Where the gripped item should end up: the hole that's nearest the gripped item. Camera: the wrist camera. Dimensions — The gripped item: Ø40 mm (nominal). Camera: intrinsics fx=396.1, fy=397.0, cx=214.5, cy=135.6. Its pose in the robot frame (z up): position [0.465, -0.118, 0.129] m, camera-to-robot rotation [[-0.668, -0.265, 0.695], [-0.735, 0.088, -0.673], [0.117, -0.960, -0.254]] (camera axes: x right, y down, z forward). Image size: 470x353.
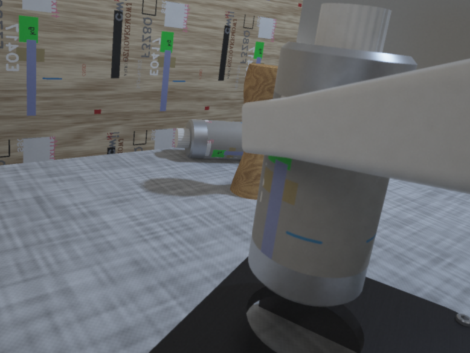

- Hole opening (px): (303, 319)
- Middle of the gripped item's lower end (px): (303, 272)
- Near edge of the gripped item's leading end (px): (296, 302)
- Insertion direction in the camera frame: [-0.12, 0.96, 0.25]
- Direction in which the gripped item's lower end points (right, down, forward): [-0.12, 0.96, 0.25]
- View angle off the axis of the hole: 53°
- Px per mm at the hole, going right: 3.0
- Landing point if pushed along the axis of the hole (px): (295, 311)
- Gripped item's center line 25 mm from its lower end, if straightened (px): (315, 208)
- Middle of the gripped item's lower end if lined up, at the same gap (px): (311, 279)
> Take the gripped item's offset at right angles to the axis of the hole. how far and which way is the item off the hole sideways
3.4 mm left
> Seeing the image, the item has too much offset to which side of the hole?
The left
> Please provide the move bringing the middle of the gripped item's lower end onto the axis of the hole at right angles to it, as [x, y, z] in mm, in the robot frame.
[-4.4, 1.0, 0.0]
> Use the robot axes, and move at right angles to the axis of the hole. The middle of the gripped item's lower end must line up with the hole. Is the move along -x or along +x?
-x
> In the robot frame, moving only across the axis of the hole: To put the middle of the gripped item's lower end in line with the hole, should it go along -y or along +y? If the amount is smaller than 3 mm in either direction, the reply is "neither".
neither
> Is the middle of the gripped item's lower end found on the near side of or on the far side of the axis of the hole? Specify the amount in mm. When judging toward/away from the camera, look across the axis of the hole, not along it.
Far side, 3.0 mm
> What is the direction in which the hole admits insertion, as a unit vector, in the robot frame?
[0.00, 0.00, -1.00]
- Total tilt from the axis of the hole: 0°
